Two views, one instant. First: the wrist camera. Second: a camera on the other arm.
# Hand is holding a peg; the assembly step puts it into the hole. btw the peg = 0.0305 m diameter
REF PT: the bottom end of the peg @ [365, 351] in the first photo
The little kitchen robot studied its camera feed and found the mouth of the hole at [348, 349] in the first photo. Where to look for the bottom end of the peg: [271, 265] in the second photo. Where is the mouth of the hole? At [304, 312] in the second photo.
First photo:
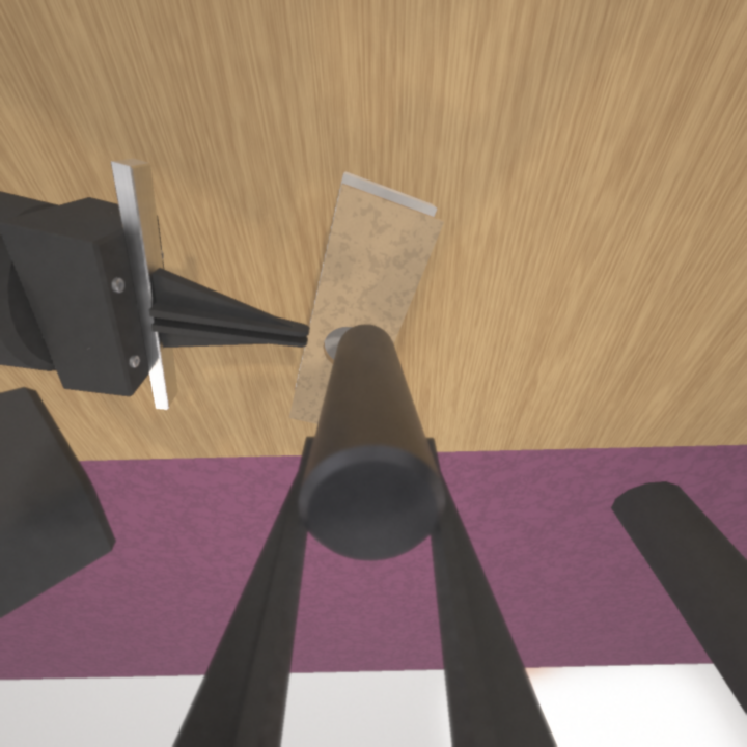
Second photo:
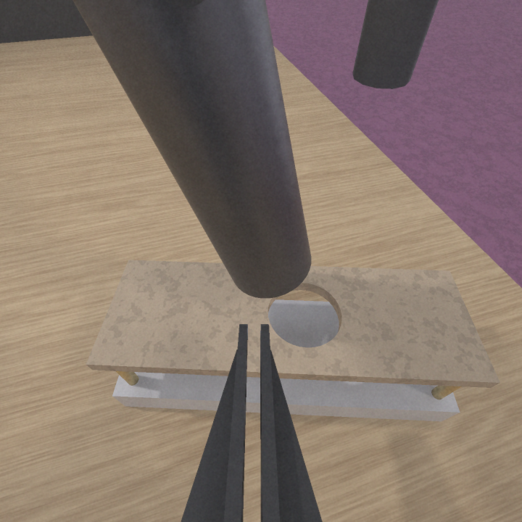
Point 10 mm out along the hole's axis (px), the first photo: [347, 357]
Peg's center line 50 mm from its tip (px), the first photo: [367, 390]
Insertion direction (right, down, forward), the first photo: [-0.01, -0.58, 0.81]
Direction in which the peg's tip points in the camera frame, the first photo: [-0.04, -0.37, 0.93]
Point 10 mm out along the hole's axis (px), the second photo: [307, 299]
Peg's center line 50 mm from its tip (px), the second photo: [229, 150]
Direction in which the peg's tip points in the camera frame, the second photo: [0.24, 0.58, 0.78]
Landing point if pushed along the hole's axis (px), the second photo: [269, 297]
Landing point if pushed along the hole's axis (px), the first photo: [366, 331]
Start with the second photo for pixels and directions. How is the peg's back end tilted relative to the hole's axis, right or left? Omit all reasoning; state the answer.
Left
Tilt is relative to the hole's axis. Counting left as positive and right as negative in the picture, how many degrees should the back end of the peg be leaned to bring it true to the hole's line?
-13°
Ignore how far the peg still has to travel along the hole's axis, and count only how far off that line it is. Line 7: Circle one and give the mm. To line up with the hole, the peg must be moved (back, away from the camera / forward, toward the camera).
Forward, toward the camera, 4.7 mm
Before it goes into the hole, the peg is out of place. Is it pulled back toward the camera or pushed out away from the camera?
Pushed out
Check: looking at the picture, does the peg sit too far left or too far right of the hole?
Too far left
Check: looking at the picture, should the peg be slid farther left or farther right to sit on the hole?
Farther right
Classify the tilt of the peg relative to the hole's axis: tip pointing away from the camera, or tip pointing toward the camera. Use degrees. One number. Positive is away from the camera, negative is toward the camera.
5
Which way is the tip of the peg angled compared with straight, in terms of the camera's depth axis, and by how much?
Away from the camera, 5°
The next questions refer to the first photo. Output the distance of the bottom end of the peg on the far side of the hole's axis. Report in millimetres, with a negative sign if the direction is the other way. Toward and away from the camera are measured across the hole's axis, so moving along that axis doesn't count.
-12.8
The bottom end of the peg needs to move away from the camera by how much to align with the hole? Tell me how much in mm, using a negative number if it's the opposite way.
12.8
